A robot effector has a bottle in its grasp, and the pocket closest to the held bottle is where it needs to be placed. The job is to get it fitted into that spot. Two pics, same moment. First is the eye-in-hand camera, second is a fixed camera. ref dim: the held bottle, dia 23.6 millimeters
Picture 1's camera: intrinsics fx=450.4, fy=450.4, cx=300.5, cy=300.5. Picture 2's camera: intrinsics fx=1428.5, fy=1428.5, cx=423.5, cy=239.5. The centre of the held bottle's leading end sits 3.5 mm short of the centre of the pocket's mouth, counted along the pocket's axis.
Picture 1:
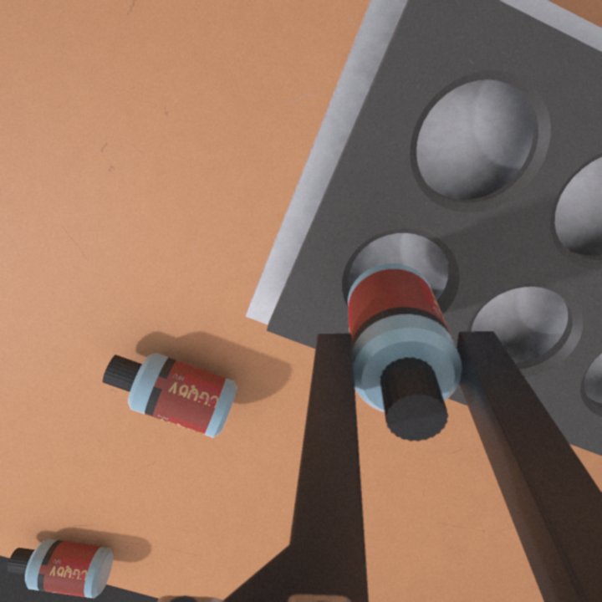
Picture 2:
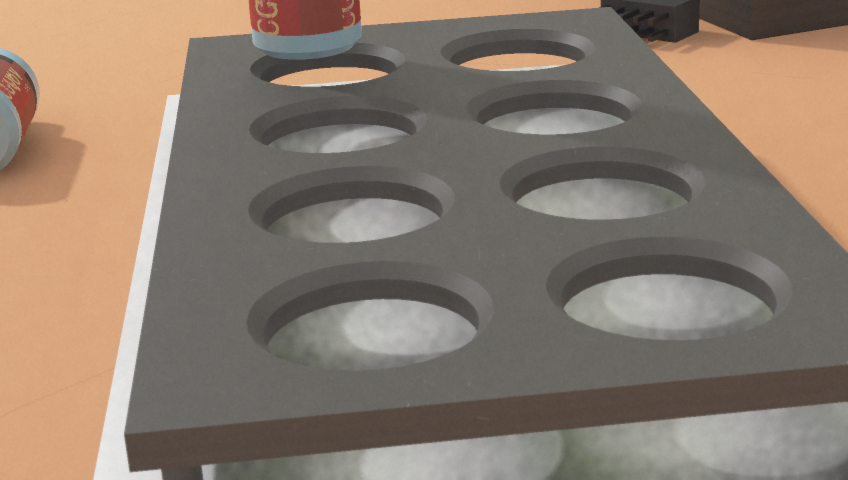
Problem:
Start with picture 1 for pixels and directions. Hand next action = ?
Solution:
Move the bottle 4 mm to the right. Then guide it straight in.
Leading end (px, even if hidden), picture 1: (388, 298)
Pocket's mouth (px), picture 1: (399, 284)
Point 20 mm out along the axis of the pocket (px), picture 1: (410, 318)
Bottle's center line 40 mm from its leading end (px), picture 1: (409, 386)
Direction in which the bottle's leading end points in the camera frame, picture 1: [0.06, -0.47, 0.88]
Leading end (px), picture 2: (308, 46)
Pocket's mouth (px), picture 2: (328, 63)
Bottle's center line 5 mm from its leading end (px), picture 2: (306, 24)
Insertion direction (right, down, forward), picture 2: [0.05, 0.92, 0.39]
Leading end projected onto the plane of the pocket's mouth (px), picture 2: (309, 62)
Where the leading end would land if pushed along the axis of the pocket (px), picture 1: (387, 292)
